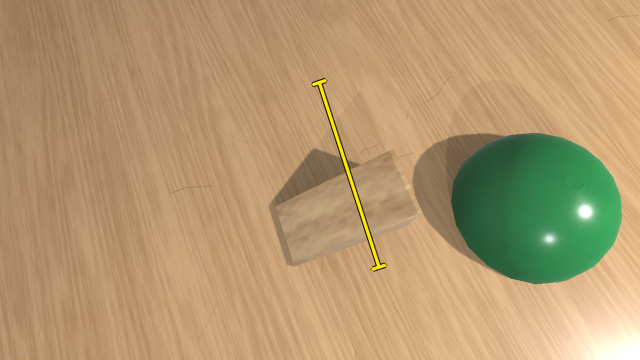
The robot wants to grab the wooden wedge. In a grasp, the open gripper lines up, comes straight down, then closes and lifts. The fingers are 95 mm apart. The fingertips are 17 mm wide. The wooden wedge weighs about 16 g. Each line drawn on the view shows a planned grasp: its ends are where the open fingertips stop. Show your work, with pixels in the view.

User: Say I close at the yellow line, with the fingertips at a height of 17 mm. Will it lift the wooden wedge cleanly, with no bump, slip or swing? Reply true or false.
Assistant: Open fingertips: (319, 82) and (379, 267)
Way in: clear.
The fingers overlap it by 7 mm from their tips.
Width at the pads: 29 mm
Once gripped, the pads press on it head-on.
Weight: about 16 g
Center of mass: (357, 206), 1 mm horizontally from the middle of where it's gripped
The pads can hold that.
Answer: true
